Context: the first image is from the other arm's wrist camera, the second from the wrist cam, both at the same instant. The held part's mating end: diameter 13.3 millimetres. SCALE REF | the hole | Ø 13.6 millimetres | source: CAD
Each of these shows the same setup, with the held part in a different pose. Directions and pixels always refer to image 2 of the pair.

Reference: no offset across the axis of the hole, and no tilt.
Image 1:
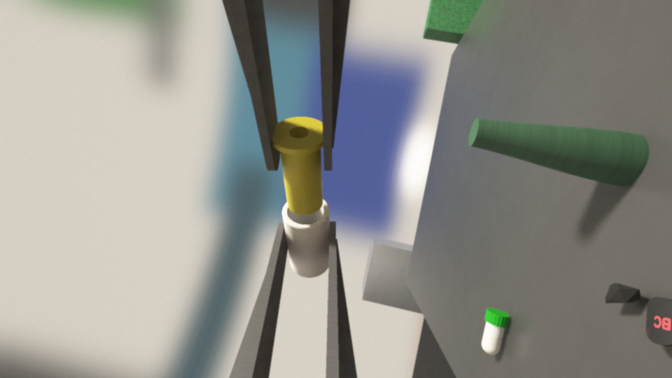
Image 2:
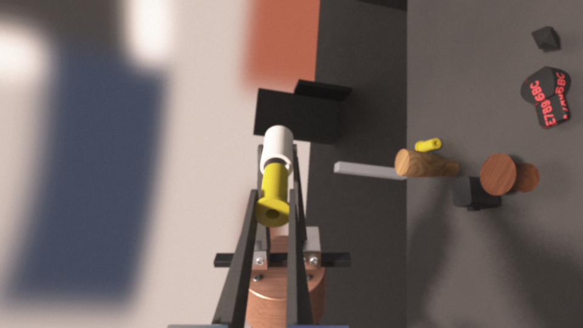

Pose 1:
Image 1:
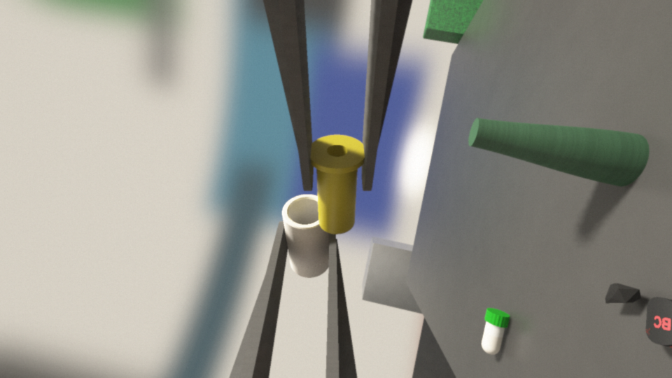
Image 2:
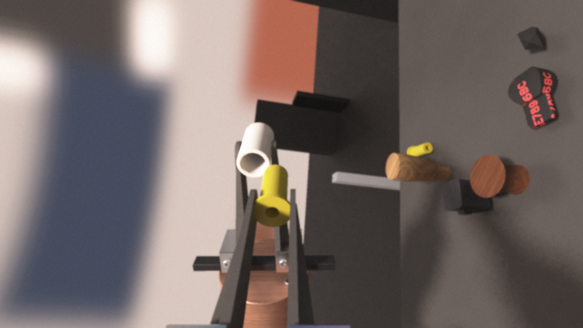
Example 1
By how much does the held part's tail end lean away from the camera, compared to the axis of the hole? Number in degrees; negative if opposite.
-2

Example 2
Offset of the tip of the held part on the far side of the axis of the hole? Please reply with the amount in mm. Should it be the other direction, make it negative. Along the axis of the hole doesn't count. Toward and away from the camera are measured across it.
4.0

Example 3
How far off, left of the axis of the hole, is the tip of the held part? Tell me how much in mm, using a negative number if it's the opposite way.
-12.9
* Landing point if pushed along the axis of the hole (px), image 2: (276, 173)
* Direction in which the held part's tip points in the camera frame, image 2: [0.01, -0.51, 0.86]
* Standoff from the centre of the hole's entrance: 1.3 mm

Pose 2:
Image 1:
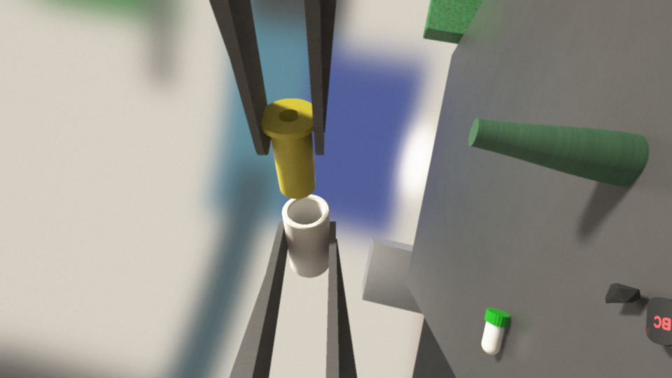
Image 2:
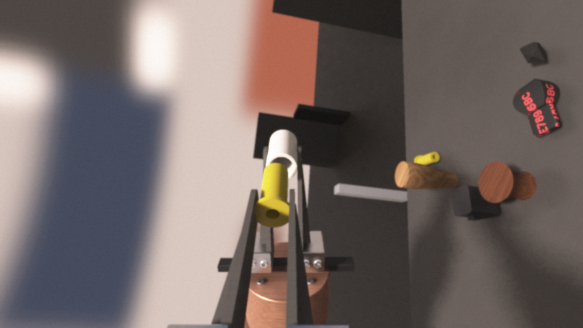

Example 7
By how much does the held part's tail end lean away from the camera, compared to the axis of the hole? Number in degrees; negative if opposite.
5

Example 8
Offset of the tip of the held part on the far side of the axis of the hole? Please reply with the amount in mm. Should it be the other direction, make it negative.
-2.6

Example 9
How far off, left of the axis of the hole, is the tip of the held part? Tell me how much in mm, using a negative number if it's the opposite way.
2.8
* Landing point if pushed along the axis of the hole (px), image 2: (277, 163)
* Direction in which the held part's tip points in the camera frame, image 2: [0.01, -0.57, 0.82]
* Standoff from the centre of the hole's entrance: 10.4 mm

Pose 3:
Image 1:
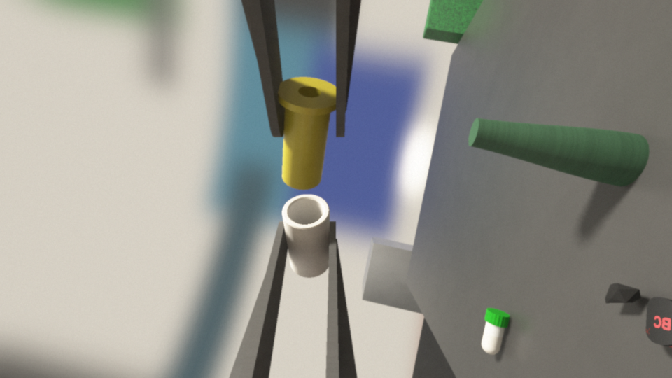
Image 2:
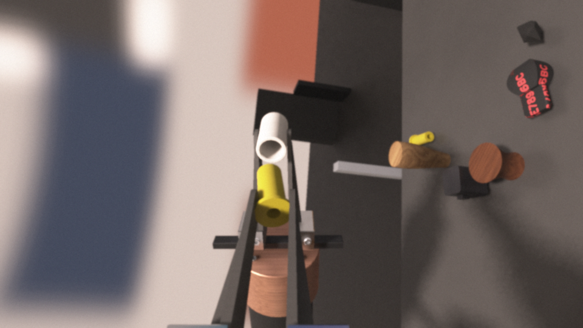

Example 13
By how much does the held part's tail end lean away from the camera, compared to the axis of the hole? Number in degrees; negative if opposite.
-2

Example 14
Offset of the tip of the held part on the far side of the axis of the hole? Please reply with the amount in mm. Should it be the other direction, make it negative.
2.6

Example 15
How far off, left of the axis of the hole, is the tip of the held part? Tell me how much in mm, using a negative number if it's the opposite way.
-0.4
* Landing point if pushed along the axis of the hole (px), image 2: (271, 154)
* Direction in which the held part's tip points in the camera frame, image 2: [-0.12, -0.55, 0.83]
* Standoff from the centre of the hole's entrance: 19.7 mm

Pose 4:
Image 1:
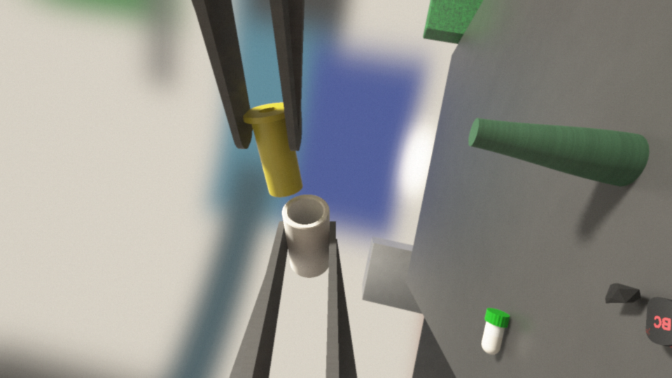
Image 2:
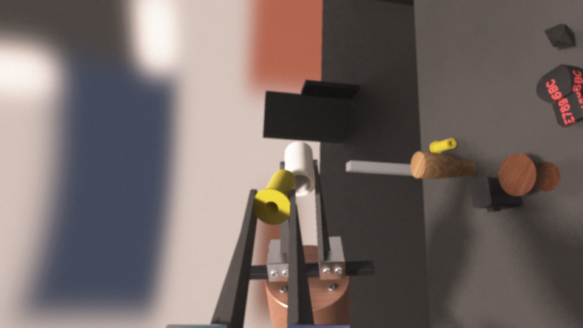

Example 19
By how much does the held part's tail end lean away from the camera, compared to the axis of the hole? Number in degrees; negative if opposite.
-15

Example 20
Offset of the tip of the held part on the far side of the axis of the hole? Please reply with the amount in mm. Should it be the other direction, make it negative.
-6.5

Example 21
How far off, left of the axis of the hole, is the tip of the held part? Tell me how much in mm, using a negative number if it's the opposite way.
8.6
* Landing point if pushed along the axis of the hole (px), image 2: (284, 175)
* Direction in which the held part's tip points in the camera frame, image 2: [0.16, -0.34, 0.93]
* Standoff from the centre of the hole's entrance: 4.6 mm

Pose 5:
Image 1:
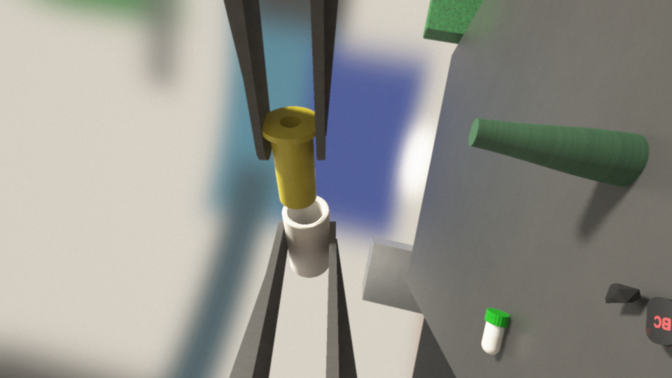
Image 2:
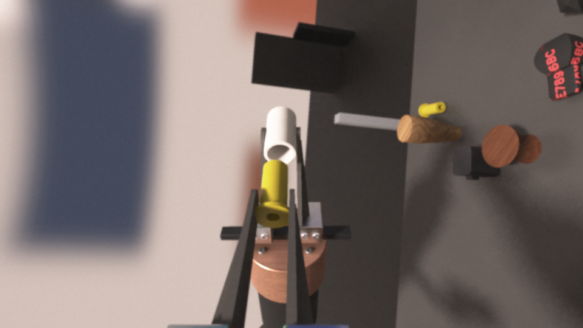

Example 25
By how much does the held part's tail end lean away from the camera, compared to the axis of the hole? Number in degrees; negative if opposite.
0

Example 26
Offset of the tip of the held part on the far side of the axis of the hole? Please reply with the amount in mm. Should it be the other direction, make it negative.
1.8

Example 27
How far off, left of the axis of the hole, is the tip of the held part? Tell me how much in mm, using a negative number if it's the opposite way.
2.0
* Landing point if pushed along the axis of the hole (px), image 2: (276, 156)
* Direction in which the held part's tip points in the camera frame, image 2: [0.01, -0.71, 0.71]
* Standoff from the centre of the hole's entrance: 9.4 mm
